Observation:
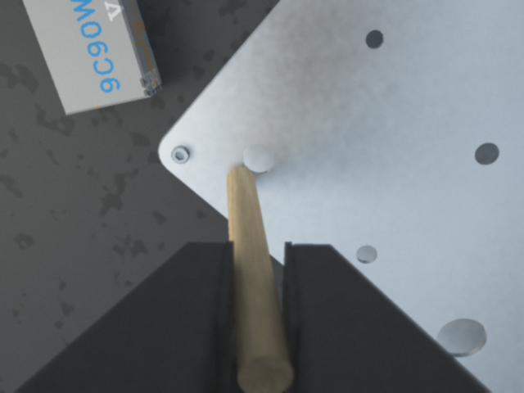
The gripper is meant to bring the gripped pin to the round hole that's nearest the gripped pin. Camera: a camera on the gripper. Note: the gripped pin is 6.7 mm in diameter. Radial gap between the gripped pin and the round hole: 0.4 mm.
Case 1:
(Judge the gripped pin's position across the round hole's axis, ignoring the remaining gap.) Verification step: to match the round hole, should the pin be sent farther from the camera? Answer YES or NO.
NO

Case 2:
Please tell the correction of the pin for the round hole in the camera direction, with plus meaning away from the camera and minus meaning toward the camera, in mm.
-5.8 mm

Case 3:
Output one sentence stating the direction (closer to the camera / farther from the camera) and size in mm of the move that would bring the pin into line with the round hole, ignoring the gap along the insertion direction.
Move it 5.8 mm closer to the camera.

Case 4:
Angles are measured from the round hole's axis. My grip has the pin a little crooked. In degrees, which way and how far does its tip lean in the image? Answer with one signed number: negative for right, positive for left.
9°

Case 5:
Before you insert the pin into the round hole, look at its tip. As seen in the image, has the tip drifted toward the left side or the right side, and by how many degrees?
The left side, 9 degrees

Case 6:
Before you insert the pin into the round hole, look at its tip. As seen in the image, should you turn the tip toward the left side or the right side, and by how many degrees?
The right side, 9 degrees

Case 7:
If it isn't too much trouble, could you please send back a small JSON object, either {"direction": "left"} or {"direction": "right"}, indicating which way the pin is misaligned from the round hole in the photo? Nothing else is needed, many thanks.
{"direction": "left"}

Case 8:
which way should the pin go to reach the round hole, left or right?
right

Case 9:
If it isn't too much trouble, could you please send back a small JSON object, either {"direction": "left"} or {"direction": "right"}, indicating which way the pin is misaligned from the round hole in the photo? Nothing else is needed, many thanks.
{"direction": "left"}
